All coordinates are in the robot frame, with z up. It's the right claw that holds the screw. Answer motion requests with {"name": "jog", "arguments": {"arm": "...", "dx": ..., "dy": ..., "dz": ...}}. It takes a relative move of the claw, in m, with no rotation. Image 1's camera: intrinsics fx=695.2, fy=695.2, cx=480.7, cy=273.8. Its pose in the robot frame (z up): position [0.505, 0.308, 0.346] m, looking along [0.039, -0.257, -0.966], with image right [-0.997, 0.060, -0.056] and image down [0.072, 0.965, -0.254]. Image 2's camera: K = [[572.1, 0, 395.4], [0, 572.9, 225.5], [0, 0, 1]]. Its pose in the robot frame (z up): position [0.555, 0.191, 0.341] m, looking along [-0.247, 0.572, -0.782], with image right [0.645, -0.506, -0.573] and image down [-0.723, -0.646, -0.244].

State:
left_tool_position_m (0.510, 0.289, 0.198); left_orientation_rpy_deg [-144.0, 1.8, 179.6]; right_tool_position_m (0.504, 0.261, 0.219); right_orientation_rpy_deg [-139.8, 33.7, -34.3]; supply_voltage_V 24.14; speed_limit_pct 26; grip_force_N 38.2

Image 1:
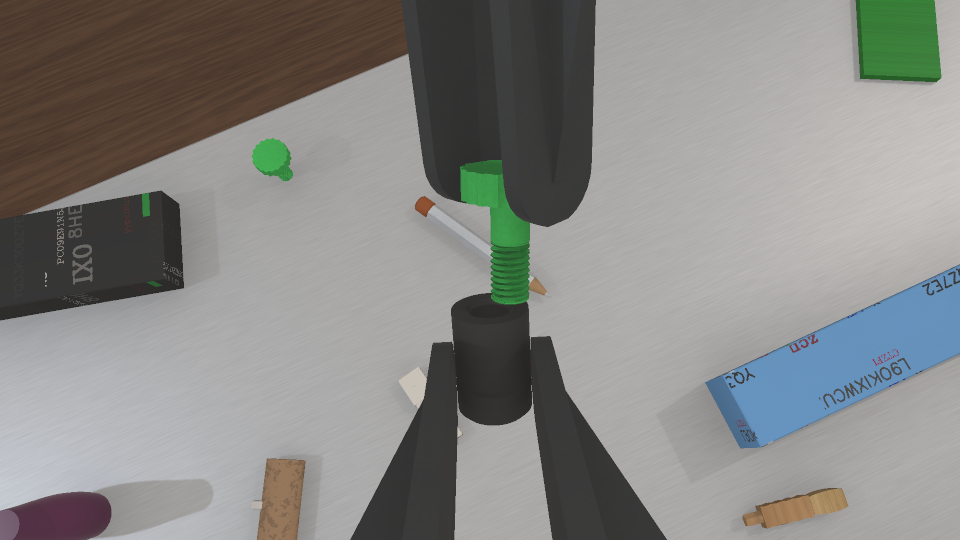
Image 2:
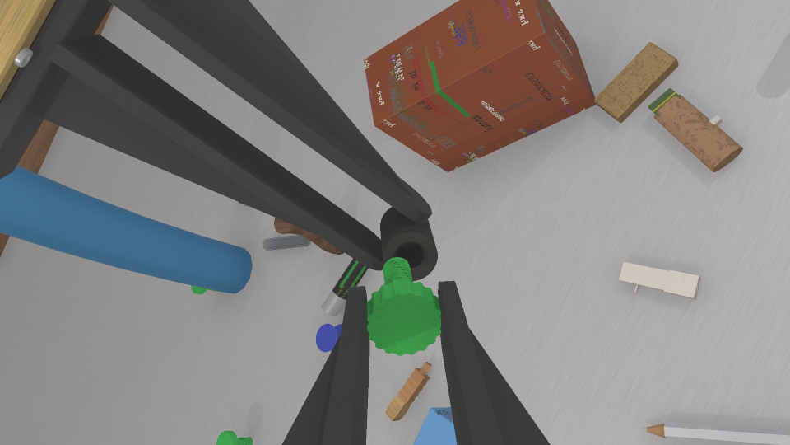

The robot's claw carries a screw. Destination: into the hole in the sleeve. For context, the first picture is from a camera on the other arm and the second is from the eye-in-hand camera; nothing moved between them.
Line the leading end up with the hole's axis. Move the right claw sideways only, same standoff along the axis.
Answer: {"name": "jog", "arguments": {"arm": "right", "dx": 0.004, "dy": -0.001, "dz": -0.001}}
